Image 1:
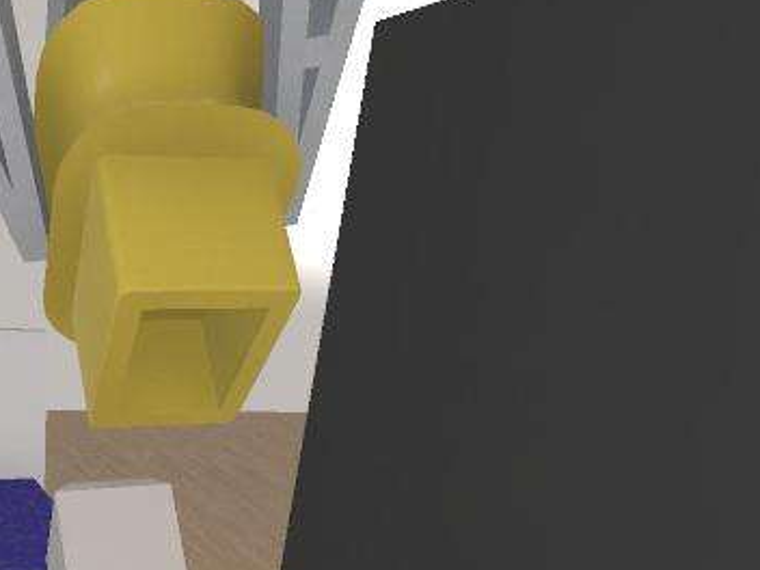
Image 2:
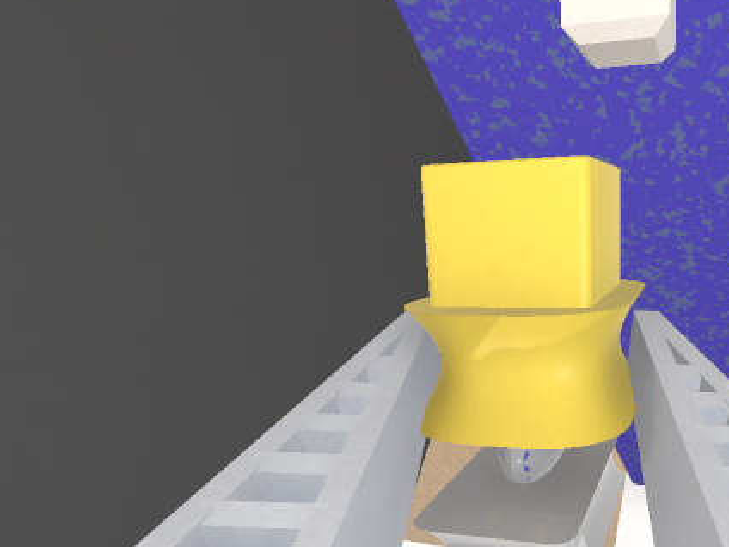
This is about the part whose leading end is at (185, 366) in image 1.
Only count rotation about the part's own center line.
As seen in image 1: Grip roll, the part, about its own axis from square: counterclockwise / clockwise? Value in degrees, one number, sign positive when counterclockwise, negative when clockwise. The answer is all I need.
-15
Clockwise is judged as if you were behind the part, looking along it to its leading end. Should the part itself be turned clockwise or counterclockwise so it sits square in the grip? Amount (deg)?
Clockwise, 15°
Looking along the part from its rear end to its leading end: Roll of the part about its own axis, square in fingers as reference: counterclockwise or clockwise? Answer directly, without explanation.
Counterclockwise
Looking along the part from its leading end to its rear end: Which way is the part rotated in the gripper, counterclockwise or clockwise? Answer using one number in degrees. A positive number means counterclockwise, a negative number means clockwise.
-15
